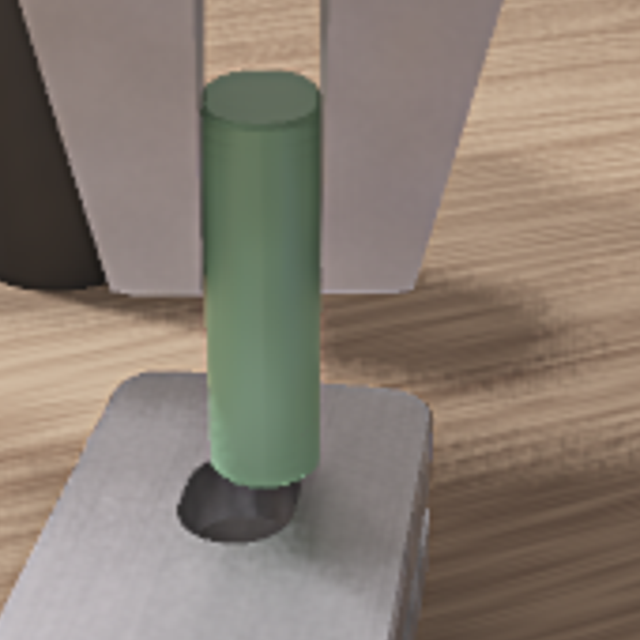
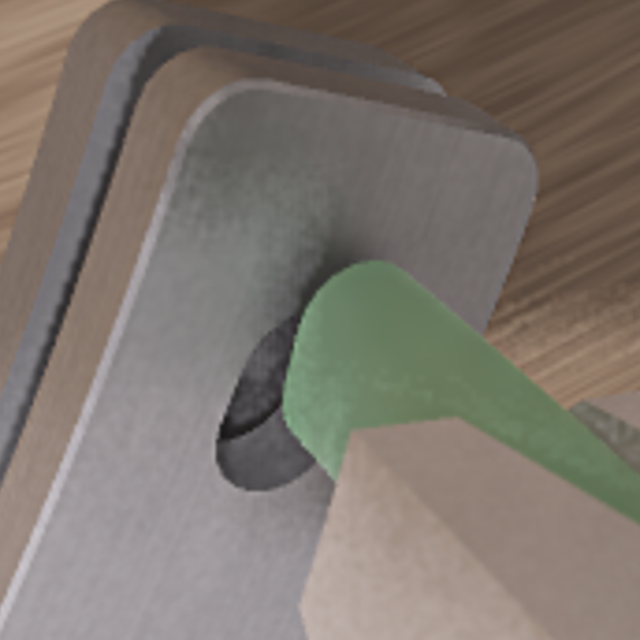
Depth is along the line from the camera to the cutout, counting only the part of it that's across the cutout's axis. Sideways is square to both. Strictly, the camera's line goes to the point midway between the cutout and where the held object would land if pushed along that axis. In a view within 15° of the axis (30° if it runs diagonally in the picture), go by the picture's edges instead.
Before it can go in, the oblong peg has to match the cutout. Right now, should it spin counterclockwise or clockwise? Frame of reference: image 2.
clockwise
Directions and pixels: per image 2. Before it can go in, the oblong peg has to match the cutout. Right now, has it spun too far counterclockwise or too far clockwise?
counterclockwise
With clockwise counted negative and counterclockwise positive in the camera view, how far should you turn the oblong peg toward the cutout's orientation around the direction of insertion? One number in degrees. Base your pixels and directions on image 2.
-10°
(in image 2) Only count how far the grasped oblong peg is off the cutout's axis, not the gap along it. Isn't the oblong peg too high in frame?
Yes
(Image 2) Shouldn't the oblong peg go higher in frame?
No
